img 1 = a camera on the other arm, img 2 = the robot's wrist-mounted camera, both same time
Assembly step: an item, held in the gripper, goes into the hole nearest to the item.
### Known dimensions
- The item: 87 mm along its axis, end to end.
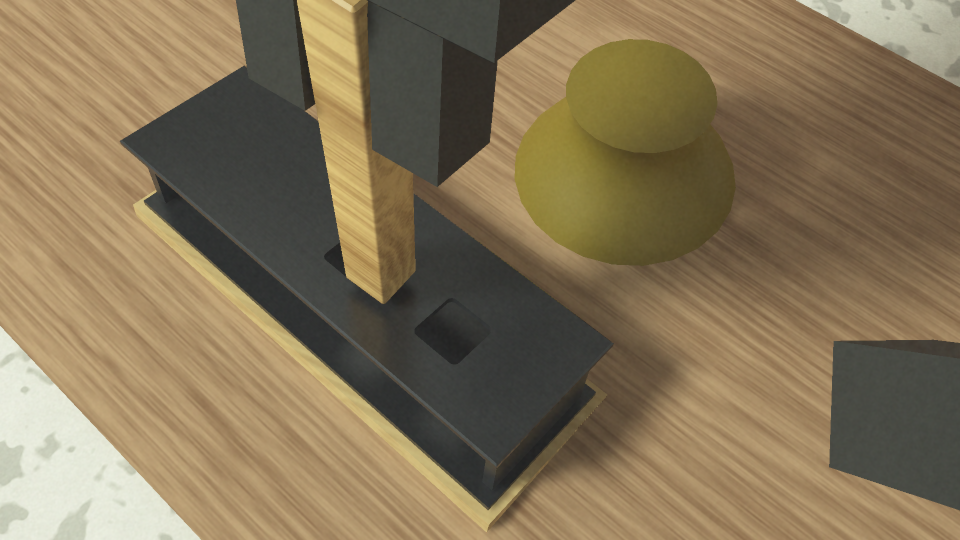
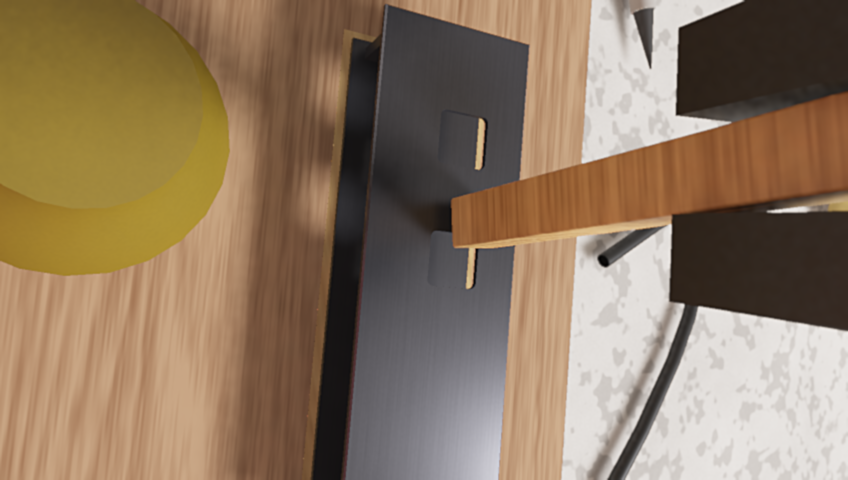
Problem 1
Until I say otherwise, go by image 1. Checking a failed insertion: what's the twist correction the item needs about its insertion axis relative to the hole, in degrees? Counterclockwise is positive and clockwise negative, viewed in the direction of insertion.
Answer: -5°
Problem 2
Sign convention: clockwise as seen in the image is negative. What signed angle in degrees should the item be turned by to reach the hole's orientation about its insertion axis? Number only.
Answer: -5
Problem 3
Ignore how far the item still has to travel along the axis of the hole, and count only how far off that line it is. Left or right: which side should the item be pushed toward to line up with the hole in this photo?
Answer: left
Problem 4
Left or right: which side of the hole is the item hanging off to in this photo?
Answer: right
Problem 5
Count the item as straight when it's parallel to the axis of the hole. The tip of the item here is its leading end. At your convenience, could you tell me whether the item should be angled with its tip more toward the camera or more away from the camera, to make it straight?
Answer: Toward
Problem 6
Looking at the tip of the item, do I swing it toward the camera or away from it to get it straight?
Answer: Toward
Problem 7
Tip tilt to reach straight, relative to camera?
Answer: 7° toward the camera.
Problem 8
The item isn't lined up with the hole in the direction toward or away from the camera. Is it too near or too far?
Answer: Too near
